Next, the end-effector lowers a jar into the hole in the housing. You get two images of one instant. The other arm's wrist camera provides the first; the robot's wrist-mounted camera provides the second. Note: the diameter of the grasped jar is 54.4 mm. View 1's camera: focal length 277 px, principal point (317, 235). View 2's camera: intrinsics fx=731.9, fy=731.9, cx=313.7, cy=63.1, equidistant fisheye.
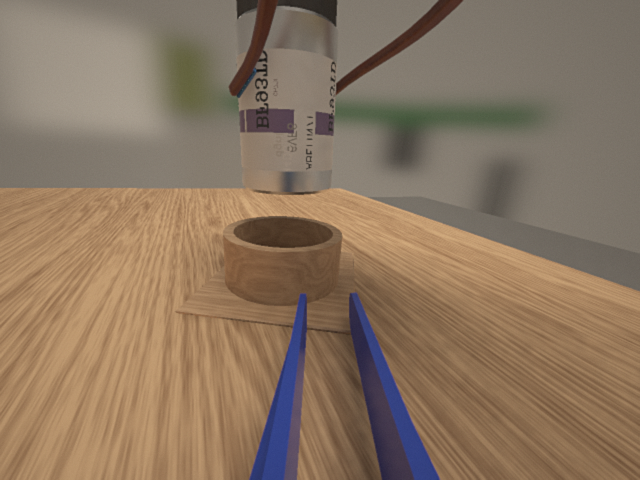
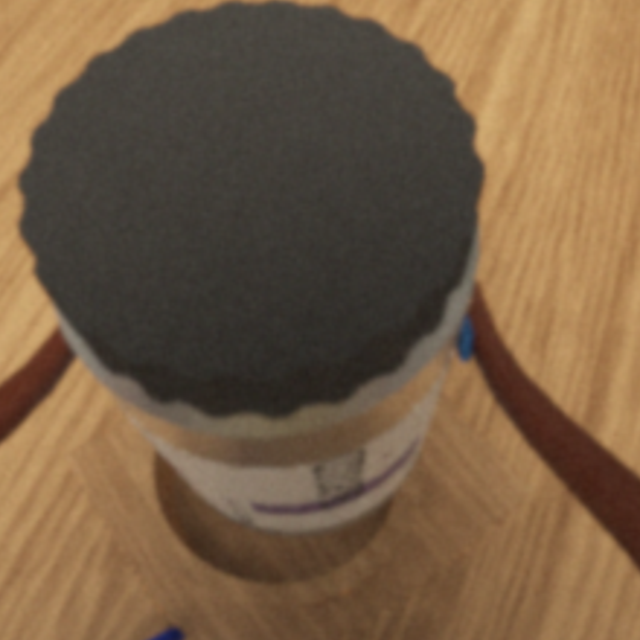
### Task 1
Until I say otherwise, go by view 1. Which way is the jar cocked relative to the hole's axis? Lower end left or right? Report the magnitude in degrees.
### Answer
right, 2°
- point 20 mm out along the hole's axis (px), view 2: (269, 448)
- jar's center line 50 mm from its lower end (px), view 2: (279, 330)
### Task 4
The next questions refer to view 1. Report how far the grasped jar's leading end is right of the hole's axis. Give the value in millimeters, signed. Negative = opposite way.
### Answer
1
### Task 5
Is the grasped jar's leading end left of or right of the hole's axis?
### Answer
right
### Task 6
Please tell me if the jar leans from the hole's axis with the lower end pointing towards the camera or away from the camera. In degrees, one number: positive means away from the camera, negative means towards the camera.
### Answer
0
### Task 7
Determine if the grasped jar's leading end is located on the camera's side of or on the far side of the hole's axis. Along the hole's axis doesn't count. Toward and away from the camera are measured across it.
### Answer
far side
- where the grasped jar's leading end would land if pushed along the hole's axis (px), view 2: (301, 445)
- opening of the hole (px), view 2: (274, 465)
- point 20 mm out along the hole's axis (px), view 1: (285, 199)
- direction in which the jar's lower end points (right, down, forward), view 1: [-0.03, 0.95, 0.31]
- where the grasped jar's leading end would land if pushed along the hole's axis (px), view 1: (286, 226)
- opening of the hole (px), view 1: (284, 230)
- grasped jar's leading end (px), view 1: (287, 187)
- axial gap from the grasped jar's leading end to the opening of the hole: 25 mm
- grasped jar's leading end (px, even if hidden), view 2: (298, 419)
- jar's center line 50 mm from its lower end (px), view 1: (287, 100)
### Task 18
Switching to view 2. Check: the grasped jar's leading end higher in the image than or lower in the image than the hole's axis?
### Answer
higher
